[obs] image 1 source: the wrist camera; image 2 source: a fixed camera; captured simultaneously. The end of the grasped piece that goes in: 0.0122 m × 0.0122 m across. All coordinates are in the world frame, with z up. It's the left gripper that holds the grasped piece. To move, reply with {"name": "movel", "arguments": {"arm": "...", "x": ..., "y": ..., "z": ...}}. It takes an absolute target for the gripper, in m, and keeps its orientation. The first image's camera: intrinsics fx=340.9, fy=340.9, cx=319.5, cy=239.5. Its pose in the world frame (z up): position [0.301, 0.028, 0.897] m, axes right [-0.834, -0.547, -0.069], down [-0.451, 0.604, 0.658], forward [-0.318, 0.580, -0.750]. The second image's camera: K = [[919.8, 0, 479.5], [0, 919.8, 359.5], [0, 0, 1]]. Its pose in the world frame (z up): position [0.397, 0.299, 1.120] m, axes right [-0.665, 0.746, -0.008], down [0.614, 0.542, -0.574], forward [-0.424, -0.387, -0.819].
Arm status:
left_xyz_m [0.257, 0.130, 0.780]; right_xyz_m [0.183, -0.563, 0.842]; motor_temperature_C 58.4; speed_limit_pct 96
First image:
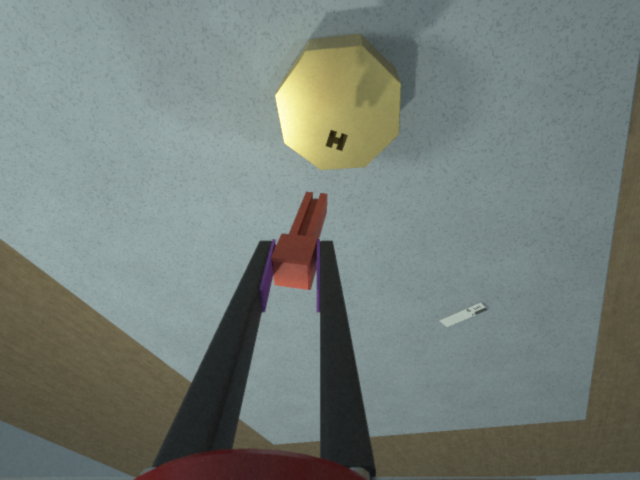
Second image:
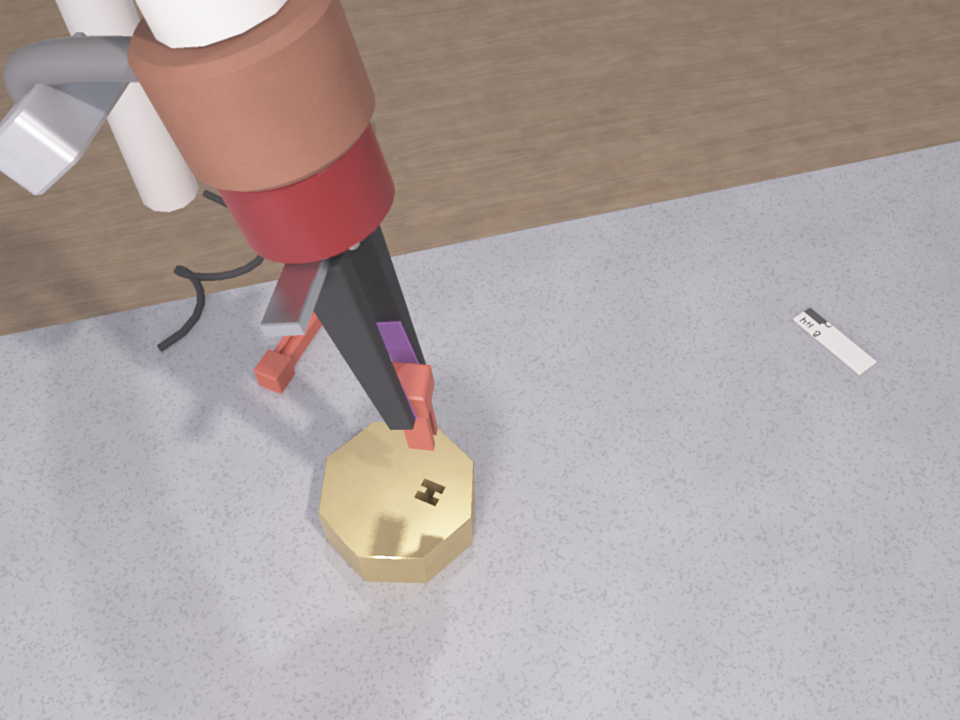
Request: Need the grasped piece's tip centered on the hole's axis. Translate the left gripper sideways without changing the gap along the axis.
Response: {"name": "movel", "arguments": {"arm": "left", "x": 0.251, "y": 0.123, "z": 0.780}}

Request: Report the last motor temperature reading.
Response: 58.4 C

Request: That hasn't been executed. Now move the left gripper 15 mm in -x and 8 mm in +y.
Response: {"name": "movel", "arguments": {"arm": "left", "x": 0.242, "y": 0.138, "z": 0.780}}
